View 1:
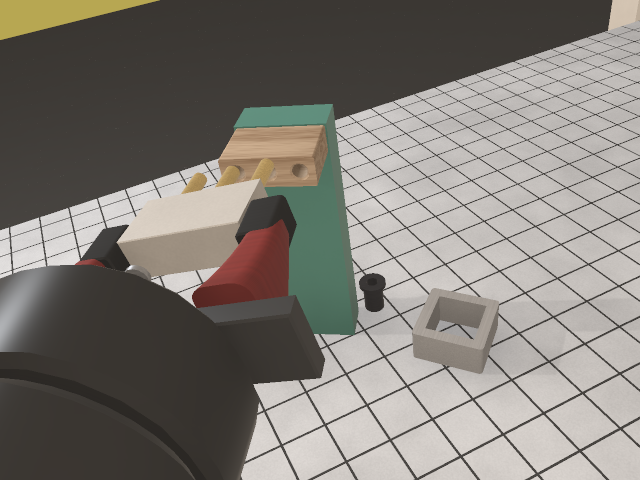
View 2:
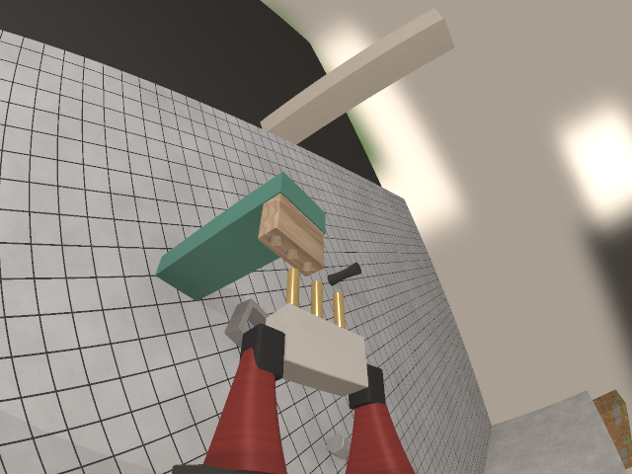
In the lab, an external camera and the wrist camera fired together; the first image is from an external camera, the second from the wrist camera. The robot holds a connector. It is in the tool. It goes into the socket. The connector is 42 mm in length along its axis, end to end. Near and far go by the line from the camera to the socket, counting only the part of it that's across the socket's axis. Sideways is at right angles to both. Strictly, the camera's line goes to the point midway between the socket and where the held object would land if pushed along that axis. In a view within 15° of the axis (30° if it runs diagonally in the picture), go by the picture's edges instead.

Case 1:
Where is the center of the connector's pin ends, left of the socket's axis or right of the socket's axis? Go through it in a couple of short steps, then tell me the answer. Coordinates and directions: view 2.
Leading end at (316, 284), socket at (292, 254)
Gap along the axis ≈ 26.2 mm
Pushed straight in, it lands at (316, 237)
Its miss has a component of 23.9 px right
Scale that way ≈ 2.14 px/mm
Offset = 23.9 / 2.14 = 11.2 mm
Answer: right
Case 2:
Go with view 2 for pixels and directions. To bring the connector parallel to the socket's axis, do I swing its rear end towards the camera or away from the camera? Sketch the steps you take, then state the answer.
If it were straight, the connector would be seen about 54° from end-on
It's seen about 52° from end-on
Its rear end leans 54 - 52 = 2° towards the camera, so its leading end points away from the camera
Answer: away
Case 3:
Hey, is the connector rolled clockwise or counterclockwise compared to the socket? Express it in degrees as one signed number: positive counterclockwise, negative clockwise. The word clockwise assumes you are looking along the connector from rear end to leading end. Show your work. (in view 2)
Across its leading end, its midline runs from (289, 269) to (341, 297)
Matched to the socket, that would run from (294, 266) to (336, 299)
So it's rolled about 11° counterclockwise
Answer: 11
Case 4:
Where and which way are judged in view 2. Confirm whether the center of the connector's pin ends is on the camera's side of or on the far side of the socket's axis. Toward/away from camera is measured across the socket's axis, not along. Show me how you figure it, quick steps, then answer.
View 2: leading end at (316, 284), socket at (292, 254)
View 1: leading end at (232, 172), socket at (267, 172)
Let g be the gap along the axis, d the offset away from view 2's camera, and s the offset to the right in view 2
s ≈ 11.2 mm
In view 2 it looks 11.6 mm out along the axis: 0.76 g + 0.65 d - 0.03 s = 11.6
In view 1 it looks -10.1 mm across the axis (right is positive): 0.99 d + 0.17 s = -10.1
Solving: g = 26.1 mm, d = -12.1 mm
Answer: camera's side
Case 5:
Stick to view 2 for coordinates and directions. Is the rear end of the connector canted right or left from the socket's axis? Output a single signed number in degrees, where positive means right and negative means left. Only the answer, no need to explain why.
0
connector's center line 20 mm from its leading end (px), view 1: (212, 206)
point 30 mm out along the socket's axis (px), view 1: (246, 220)
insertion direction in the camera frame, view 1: [0.17, -0.61, 0.77]
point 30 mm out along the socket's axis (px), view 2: (289, 307)
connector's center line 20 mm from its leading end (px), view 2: (317, 326)
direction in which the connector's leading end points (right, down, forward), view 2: [-0.01, -0.70, 0.71]
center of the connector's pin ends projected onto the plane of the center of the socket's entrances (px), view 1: (253, 132)
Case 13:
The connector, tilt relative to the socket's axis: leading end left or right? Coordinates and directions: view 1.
right
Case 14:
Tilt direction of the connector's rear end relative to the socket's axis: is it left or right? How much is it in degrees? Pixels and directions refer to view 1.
2° left
